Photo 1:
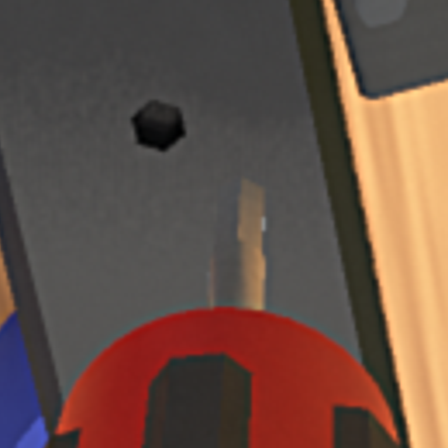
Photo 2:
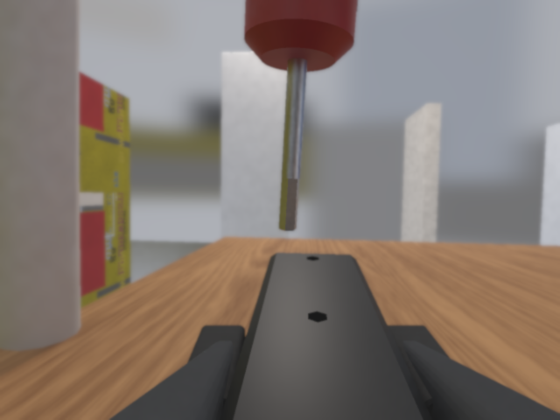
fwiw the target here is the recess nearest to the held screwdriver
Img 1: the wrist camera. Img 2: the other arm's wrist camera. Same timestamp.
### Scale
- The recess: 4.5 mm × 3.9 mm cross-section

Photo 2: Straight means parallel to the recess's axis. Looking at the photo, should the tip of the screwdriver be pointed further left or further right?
It should be pointed further right.
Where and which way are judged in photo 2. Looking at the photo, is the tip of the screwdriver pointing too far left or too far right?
It's pointing too far left.
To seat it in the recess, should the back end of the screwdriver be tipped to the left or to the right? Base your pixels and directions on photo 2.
left
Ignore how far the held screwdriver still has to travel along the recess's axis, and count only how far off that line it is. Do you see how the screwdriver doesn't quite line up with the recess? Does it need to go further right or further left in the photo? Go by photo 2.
It needs to go further right.
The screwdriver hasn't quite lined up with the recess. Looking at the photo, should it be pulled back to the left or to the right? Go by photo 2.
It should be pulled back to the right.
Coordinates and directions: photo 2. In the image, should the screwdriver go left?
No
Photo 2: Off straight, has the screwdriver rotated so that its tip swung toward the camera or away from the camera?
Toward the camera
